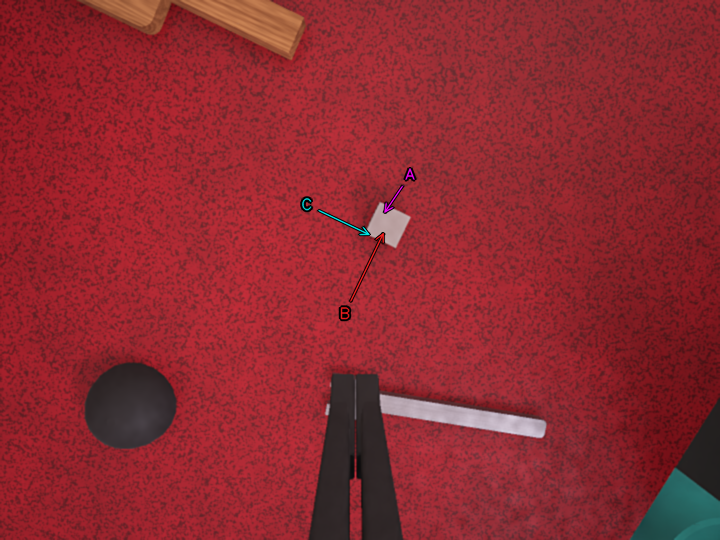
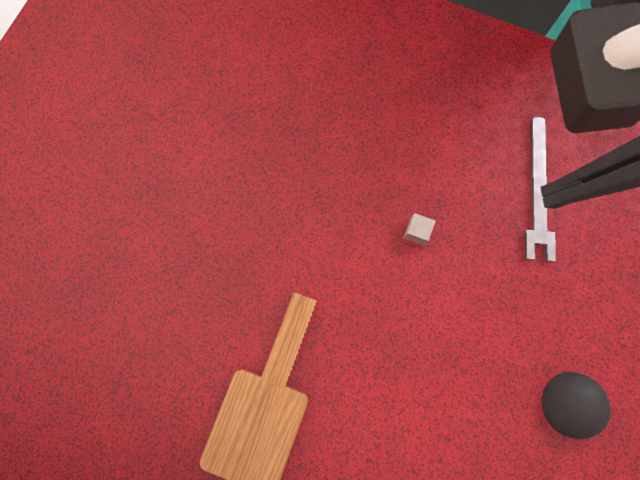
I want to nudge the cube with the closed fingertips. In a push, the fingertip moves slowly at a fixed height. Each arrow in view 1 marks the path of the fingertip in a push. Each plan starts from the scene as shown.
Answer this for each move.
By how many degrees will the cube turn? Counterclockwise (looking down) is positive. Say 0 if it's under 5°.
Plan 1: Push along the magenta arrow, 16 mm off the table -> 26
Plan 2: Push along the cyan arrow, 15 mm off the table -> 30
